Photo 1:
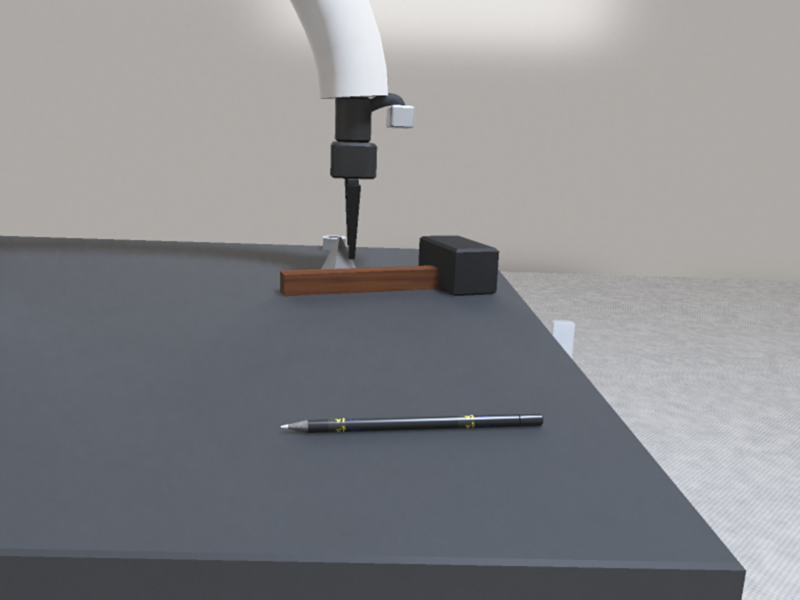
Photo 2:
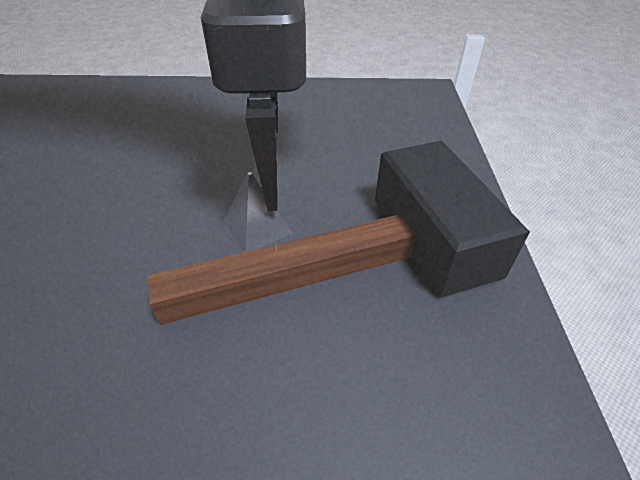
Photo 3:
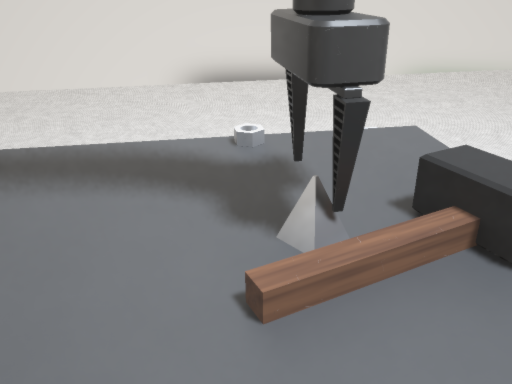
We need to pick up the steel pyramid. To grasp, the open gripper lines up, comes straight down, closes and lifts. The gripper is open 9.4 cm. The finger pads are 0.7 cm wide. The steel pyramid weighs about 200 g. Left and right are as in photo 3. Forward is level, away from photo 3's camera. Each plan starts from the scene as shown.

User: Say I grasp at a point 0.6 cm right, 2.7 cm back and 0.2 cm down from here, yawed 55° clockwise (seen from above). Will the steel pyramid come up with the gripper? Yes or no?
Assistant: Yes

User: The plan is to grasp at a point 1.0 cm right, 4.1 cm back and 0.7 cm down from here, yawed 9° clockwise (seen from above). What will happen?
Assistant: A finger hits the mallet on the way in.

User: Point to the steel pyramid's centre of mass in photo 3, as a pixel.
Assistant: [313, 222]

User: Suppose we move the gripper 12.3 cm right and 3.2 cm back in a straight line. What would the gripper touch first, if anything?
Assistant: The mallet

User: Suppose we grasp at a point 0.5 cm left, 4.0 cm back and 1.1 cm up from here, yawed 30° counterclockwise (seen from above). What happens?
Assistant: It's held firmly, and lifts cleanly.

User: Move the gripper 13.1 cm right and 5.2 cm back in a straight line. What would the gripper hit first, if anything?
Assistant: The mallet

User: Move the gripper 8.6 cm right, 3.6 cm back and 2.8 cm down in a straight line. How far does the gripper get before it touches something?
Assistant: About 3.4 cm
